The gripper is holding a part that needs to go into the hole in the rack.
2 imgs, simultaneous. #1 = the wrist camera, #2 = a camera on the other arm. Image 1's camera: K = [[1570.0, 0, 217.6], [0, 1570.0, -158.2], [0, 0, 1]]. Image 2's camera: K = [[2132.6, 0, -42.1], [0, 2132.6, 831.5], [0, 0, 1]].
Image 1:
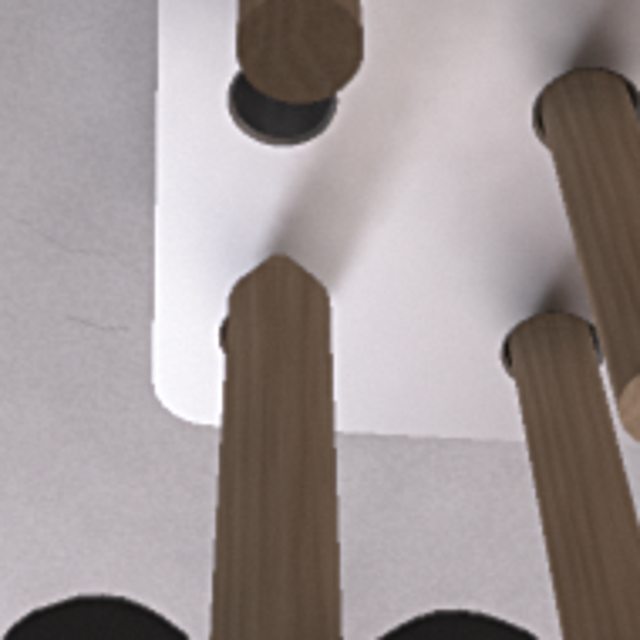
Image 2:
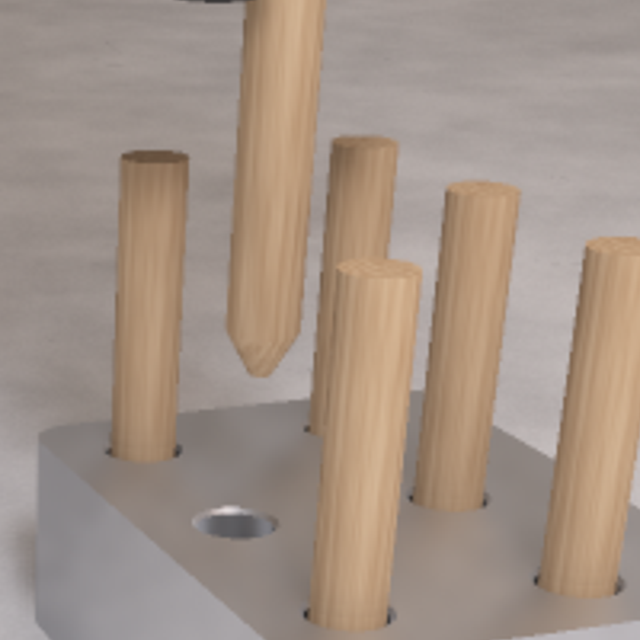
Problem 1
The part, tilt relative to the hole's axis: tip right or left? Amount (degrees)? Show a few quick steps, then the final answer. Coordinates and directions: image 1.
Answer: Tip at (279, 265)
30 mm back along its center line: (276, 559)
If it were straight, that would be at (276, 559)
The difference has a component of 0.0 px right
At about 14.95 px/mm, that's 0.0 / 14.95 = 0.0 mm
Its back end leans asin(0.0 / 30) = 0° that way
=> 0°
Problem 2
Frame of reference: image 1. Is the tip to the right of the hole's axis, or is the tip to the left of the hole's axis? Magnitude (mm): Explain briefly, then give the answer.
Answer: Tip at (279, 265), hole at (282, 100)
Gap along the axis ≈ 19.3 mm
Pushed straight in, it lands at (280, 133)
Its miss has a component of 1.4 px left
Scale that way ≈ 10.53 px/mm
Offset = 1.4 / 10.53 = 0.1 mm
=> left, 0.1 mm
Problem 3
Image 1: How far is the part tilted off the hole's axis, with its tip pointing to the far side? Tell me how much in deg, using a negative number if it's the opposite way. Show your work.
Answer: If it were straight, the part would be seen about 39° from end-on
It's seen about 39° from end-on
Its back end leans 39 - 39 = 0°
=> 0
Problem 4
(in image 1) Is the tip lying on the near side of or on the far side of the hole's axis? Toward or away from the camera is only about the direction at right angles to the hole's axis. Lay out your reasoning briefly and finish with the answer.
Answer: Image 1: tip at (279, 265), hole at (282, 100)
Image 2: tip at (259, 374), hole at (235, 522)
Let g be the gap along the axis, d the offset away from image 1's camera, and s the offset to the right in image 1
s ≈ -0.1 mm
In image 1 it looks 13.7 mm out along the axis: 0.55 g + 0.83 d = 13.7
In image 2 it looks 16.9 mm out along the axis: 0.94 g - 0.31 d + 0.17 s = 16.9
Solving: g = 19.2 mm, d = 3.8 mm
=> far side
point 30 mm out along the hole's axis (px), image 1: (280, 318)
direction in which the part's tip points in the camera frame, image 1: [0.04, -0.41, 0.91]
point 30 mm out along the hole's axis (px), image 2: (252, 272)
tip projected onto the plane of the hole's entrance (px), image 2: (249, 533)
